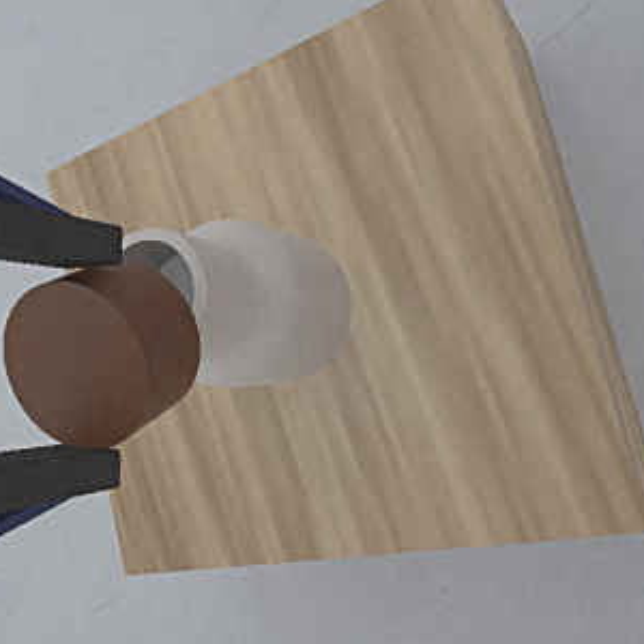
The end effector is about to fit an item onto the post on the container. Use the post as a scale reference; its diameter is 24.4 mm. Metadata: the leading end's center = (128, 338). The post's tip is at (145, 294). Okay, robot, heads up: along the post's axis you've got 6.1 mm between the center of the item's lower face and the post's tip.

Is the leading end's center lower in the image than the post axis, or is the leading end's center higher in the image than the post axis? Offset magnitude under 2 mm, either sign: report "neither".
lower

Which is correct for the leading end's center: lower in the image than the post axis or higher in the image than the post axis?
lower

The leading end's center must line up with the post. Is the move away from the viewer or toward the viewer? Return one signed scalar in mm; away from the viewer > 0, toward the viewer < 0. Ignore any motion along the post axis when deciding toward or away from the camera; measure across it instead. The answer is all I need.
+1.0

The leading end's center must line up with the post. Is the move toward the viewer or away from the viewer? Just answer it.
away

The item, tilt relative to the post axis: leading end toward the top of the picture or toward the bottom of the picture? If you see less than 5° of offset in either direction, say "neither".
up

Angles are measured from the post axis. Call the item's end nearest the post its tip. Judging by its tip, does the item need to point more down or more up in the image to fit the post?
down
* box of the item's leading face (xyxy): [63, 258, 201, 413]
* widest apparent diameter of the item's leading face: 161 px
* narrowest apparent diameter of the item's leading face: 130 px
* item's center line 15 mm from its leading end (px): (80, 363)
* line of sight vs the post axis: 33°
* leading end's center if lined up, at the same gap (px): (127, 292)
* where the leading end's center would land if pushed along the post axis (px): (147, 338)
